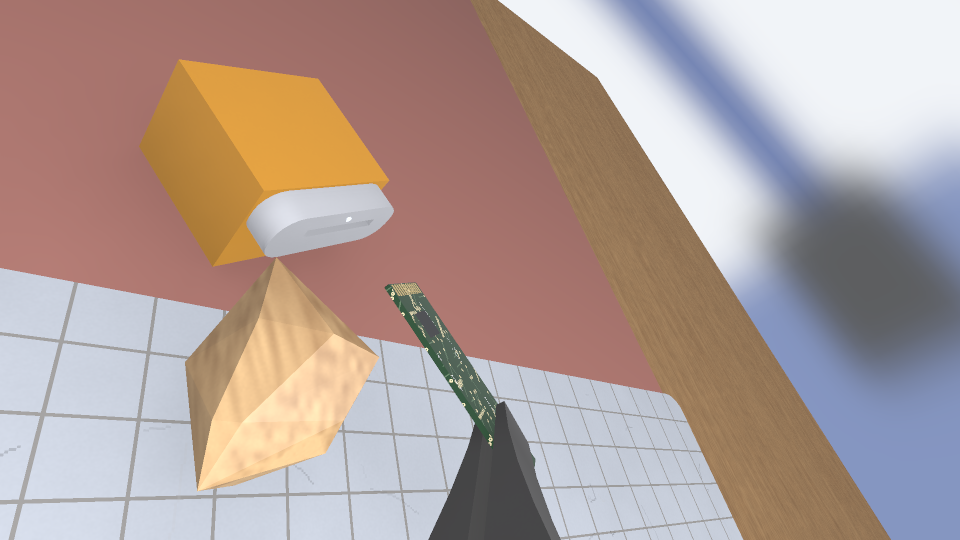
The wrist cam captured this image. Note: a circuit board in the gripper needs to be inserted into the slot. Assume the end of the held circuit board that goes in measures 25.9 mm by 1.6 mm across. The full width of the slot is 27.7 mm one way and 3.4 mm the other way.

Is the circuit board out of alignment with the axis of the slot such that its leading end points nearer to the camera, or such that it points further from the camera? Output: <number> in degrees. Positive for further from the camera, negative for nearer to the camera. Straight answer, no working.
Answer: -4

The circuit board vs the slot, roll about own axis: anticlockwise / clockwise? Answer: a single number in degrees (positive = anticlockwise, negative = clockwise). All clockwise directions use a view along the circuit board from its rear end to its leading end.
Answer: -25

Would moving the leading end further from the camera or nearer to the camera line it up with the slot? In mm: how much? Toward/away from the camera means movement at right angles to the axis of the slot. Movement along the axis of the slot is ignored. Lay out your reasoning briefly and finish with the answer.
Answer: Leading end at [401, 284], slot at [340, 227]
Gap along the axis ≈ 27.1 mm
Pushed straight in, it lands at [350, 209]
Its miss has a component of 10.8 px nearer to the camera
Scale that way ≈ 1.27 px/mm
Offset = 10.8 / 1.27 = 8.5 mm
Answer: Further, 8.5 mm

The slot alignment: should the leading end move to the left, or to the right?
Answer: Left
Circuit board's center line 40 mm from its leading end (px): [481, 403]
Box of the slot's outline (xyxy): [302, 219, 374, 237]
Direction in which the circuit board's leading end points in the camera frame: [-0.57, -0.82, 0.09]
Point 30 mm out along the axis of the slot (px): [394, 308]
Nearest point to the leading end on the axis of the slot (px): [388, 299]
